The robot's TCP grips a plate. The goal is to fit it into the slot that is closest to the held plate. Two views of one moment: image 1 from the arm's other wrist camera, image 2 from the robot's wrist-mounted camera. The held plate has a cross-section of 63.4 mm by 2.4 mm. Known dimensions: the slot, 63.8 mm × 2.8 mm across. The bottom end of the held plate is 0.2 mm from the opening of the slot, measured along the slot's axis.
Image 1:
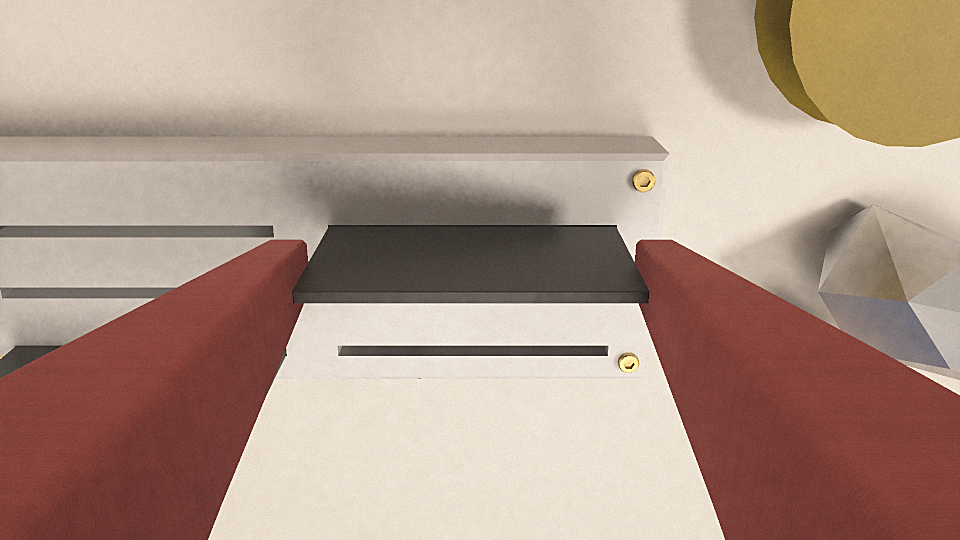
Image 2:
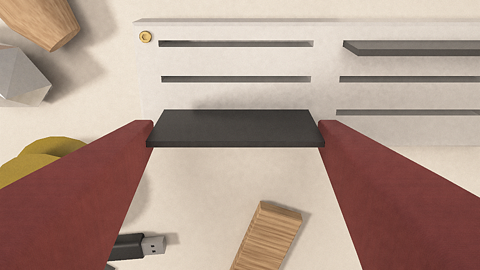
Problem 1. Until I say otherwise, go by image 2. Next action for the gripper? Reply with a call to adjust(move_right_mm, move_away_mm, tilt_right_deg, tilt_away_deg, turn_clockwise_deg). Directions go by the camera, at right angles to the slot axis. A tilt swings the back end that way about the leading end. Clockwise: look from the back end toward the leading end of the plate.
adjust(0.0, 0.1, 0, 0, 0)
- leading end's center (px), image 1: [472, 231]
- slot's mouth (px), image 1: [472, 231]
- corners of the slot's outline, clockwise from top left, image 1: [327, 225], [617, 225], [616, 237], [328, 237]
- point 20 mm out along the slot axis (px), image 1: [471, 264]
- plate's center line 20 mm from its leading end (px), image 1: [471, 265]
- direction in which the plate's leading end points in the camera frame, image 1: [0.00, -0.38, 0.93]
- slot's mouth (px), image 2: [236, 112]
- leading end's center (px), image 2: [236, 112]
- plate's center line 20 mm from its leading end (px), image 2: [235, 128]
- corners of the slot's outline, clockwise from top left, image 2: [163, 109], [308, 109], [308, 115], [164, 115]
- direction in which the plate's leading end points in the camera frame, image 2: [0.00, -0.38, 0.93]
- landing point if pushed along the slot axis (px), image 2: [236, 112]
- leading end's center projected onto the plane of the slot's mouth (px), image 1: [472, 231]
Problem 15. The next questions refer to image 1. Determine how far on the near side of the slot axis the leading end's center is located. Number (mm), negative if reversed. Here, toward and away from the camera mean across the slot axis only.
-0.1
